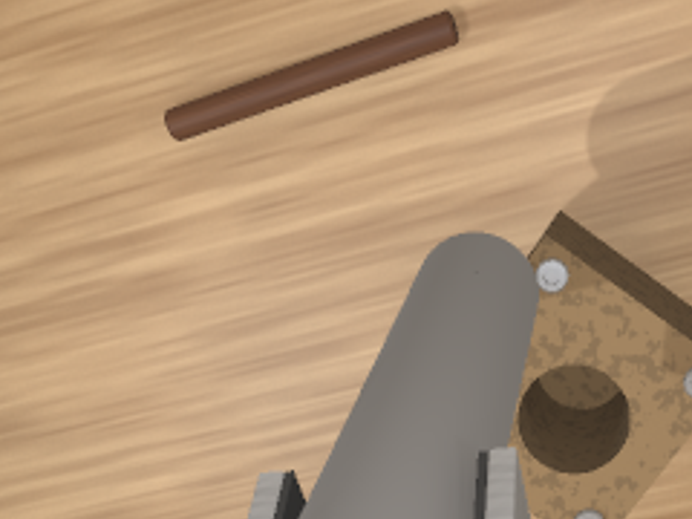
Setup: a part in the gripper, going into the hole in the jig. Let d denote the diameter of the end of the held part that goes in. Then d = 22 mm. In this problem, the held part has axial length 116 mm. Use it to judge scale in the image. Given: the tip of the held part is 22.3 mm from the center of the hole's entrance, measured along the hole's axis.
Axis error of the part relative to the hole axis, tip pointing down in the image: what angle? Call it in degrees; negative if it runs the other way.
-12
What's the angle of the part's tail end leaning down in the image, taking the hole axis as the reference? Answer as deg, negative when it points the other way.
12
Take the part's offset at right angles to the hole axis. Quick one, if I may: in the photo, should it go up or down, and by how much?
Down, 29 mm
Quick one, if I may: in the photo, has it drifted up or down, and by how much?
Up, 29 mm
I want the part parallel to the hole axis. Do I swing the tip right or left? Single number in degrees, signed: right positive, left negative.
-1
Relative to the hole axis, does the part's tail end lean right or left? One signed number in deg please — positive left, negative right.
1
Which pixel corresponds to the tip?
(477, 293)
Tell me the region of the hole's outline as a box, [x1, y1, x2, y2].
[518, 364, 630, 473]
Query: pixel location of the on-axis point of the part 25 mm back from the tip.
(458, 349)
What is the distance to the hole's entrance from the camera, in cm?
23.2 cm
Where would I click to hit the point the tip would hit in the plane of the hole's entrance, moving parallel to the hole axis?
(490, 275)
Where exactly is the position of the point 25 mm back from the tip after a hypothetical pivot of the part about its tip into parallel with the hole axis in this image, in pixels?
(459, 317)
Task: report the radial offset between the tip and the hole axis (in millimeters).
33
